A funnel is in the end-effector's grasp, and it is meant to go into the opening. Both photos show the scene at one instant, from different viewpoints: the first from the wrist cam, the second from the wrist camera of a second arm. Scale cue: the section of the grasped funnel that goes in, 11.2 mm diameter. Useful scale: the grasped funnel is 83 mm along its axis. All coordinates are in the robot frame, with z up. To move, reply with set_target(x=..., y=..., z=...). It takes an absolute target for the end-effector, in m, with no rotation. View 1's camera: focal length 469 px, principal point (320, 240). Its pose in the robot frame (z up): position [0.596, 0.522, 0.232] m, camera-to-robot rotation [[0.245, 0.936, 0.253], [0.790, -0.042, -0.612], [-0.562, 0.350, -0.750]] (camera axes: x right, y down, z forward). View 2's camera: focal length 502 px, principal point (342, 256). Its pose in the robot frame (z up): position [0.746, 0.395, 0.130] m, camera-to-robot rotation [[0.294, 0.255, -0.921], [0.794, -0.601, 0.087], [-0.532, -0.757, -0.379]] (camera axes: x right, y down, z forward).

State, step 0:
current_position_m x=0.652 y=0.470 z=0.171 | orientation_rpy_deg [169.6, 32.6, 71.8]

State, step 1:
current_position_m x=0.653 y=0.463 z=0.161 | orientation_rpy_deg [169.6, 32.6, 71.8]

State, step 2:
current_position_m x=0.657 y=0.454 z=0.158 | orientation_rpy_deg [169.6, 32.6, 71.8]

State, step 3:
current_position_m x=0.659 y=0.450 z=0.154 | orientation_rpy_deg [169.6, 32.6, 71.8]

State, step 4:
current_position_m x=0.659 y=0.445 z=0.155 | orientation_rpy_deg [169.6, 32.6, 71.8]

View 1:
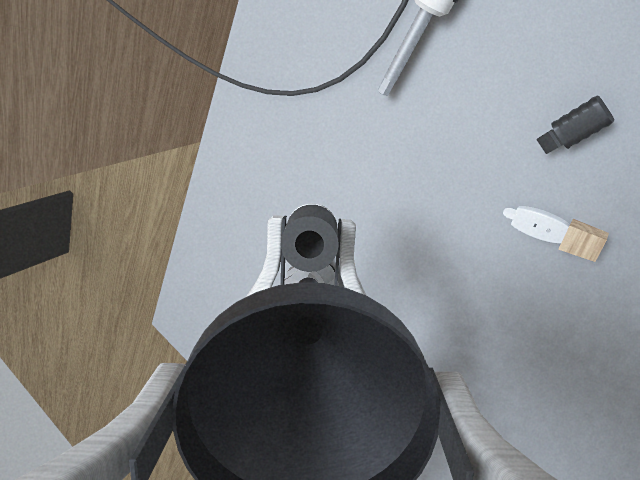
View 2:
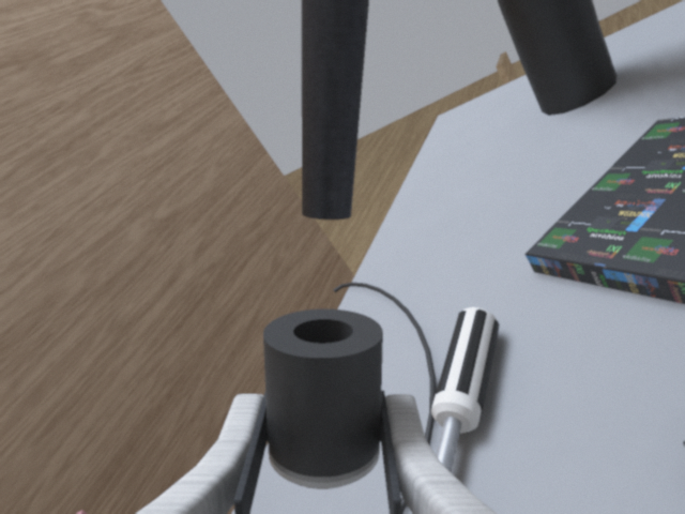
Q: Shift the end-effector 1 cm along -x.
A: set_target(x=0.649, y=0.445, z=0.155)
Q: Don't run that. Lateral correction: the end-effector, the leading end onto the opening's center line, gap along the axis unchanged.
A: set_target(x=0.649, y=0.446, z=0.154)
